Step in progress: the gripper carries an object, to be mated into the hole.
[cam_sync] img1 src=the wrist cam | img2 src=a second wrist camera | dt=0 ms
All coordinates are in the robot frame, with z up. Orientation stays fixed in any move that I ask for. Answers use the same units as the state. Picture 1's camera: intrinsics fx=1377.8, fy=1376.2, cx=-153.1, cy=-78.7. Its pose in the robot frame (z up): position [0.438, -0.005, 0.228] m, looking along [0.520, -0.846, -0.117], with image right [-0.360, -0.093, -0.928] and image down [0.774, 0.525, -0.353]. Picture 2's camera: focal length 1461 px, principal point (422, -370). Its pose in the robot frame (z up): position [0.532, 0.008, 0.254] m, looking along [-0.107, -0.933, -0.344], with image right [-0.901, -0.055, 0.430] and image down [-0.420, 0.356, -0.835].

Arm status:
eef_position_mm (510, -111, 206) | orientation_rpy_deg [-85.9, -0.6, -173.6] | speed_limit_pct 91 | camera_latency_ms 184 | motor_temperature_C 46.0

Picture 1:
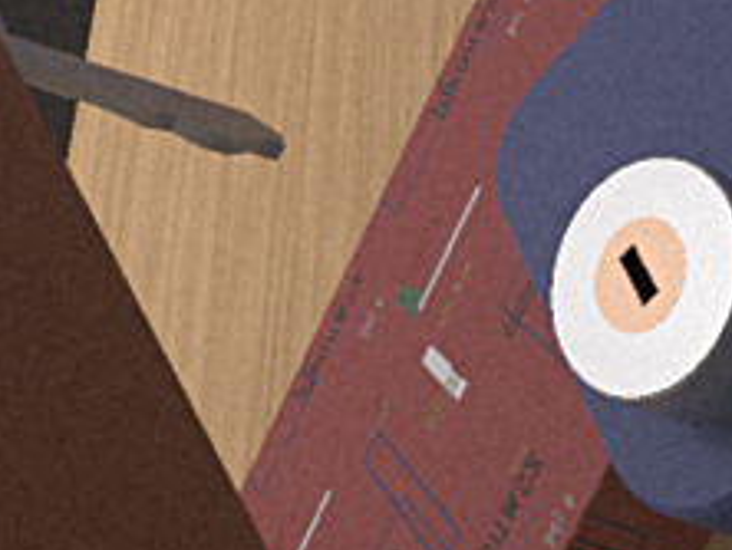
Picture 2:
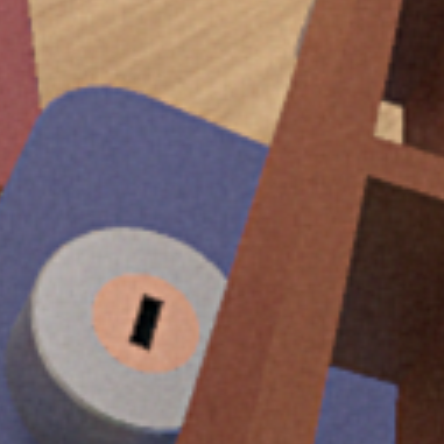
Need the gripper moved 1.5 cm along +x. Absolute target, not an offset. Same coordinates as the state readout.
(525, -111, 206)
